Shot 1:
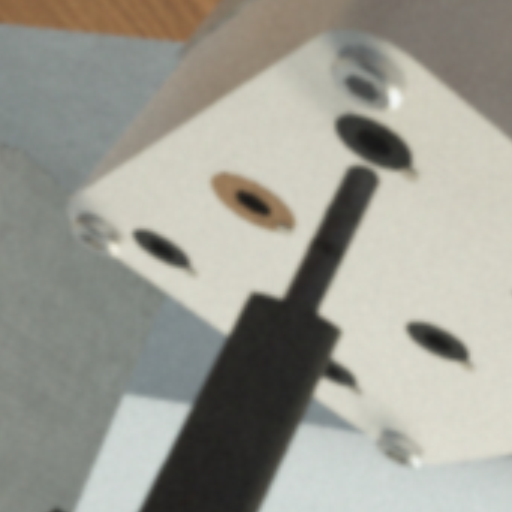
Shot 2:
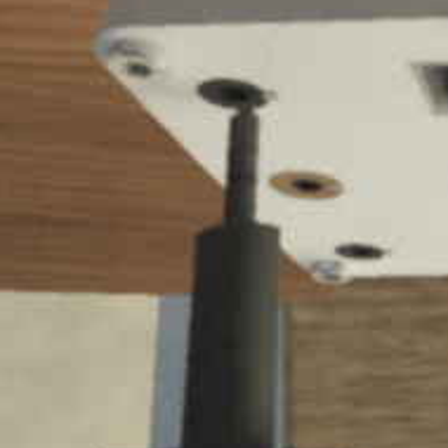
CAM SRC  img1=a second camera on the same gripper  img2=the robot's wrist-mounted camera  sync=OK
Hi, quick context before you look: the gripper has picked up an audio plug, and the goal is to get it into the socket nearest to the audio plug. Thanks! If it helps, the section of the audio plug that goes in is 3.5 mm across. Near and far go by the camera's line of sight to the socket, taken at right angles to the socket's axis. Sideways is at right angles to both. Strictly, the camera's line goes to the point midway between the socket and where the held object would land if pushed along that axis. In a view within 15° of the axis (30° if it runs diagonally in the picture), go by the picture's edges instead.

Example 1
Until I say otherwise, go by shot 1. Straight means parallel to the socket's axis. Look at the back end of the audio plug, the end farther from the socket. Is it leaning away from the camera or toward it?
Away
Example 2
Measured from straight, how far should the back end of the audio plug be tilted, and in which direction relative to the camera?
9.7°, toward the camera
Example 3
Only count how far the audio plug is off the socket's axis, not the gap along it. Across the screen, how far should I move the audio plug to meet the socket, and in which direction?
0.8 mm to the left
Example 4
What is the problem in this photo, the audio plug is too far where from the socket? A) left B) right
B
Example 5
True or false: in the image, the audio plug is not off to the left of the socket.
True
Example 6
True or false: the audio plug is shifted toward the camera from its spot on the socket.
False
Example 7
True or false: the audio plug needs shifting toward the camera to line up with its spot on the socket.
True
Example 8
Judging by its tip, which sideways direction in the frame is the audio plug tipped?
Left
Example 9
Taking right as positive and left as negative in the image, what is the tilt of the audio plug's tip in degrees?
-6.1°
